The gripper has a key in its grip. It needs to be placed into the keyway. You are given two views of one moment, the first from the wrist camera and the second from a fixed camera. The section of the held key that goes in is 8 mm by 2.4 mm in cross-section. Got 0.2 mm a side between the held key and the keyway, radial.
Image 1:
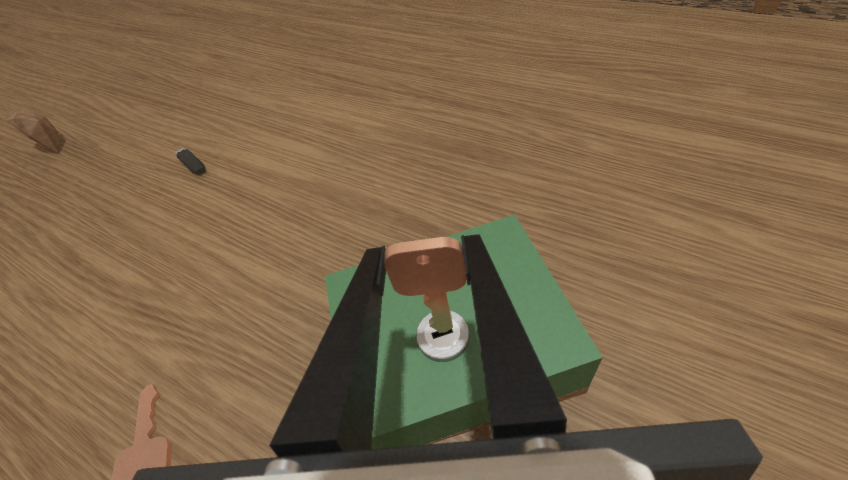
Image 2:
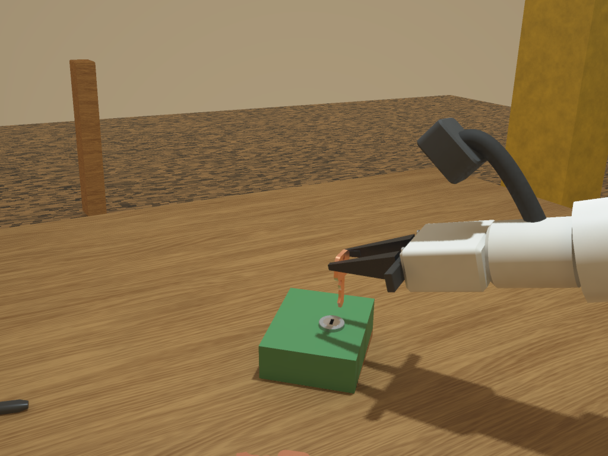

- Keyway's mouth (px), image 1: [442, 332]
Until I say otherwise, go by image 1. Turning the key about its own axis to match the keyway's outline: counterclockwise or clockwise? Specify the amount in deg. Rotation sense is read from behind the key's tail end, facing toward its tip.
Counterclockwise, 13 degrees
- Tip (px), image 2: [340, 306]
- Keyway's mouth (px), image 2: [331, 321]
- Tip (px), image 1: [442, 329]
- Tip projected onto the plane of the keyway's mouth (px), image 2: [339, 323]
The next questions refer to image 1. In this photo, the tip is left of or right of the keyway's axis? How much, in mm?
Right, 0.4 mm
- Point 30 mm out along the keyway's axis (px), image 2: [332, 289]
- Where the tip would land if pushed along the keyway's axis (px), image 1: [447, 347]
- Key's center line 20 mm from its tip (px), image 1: [434, 300]
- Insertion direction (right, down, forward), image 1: [0.16, 0.63, 0.76]
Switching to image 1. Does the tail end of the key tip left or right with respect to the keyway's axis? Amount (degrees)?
0 degrees
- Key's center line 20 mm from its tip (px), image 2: [341, 284]
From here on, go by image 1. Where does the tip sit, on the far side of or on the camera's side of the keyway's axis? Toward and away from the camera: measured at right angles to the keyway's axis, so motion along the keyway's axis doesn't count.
Camera's side
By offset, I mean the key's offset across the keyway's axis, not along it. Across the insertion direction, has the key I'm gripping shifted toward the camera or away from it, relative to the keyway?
It has shifted toward the camera.
